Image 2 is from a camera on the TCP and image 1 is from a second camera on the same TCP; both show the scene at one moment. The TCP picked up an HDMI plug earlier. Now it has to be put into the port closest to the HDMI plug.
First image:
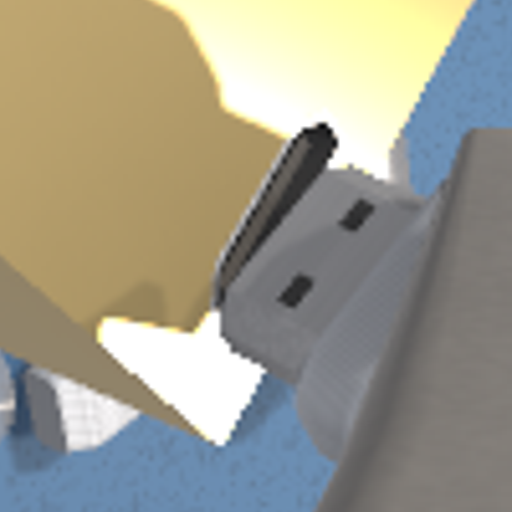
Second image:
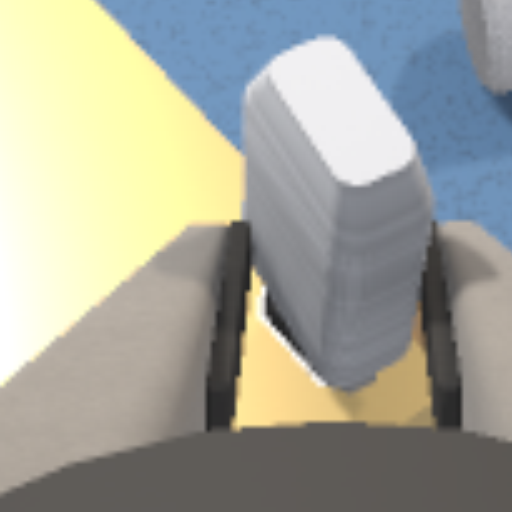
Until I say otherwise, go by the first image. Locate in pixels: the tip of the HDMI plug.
(284, 247)
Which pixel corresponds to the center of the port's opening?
(273, 215)
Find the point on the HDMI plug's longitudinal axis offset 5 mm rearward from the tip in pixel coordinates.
(345, 278)
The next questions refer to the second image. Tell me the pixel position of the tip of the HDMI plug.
(320, 336)
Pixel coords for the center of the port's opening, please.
(310, 334)
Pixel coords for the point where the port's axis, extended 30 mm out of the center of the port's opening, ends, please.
(295, 160)
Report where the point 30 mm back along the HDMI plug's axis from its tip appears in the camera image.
(335, 174)
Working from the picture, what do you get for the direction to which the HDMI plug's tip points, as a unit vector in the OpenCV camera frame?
[-0.05, 0.61, 0.79]
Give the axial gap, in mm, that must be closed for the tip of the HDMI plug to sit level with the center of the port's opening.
1.9 mm
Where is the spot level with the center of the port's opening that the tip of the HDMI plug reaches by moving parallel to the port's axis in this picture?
(321, 346)
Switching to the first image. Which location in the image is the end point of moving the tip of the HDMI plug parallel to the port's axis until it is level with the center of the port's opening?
(260, 239)
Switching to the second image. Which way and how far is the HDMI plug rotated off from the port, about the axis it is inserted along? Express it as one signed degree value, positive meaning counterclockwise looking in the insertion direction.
-8°
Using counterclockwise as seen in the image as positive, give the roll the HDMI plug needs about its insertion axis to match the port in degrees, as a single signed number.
8
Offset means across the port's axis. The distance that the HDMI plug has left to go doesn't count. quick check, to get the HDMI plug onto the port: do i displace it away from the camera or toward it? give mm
away from the camera, 1.4 mm
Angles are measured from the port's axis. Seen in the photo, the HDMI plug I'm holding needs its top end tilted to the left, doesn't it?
Yes
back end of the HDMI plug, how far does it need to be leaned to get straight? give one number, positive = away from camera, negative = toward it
+3°
